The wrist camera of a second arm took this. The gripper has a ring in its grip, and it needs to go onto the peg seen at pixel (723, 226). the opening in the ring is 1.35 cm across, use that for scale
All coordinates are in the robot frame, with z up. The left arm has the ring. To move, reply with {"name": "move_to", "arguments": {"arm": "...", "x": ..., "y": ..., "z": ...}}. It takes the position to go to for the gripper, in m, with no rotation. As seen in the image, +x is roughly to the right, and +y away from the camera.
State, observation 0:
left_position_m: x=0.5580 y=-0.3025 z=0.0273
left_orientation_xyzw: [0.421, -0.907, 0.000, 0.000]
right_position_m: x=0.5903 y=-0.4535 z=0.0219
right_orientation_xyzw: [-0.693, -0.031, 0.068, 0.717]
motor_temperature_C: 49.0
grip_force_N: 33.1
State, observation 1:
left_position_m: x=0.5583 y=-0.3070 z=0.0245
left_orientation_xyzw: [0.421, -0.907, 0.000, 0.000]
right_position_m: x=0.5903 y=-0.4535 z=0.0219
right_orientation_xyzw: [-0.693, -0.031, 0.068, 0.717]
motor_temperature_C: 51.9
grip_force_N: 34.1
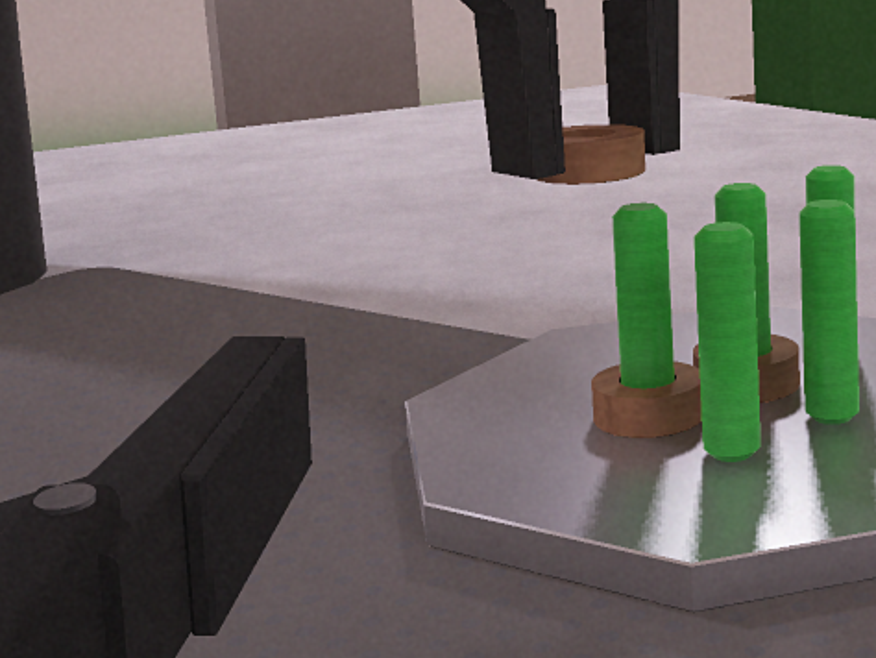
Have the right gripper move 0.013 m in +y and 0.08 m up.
{"name": "move_to", "arguments": {"arm": "right", "x": 0.5903, "y": -0.4405, "z": 0.1019}}
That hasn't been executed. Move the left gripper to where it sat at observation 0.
{"name": "move_to", "arguments": {"arm": "left", "x": 0.5580, "y": -0.3025, "z": 0.0273}}
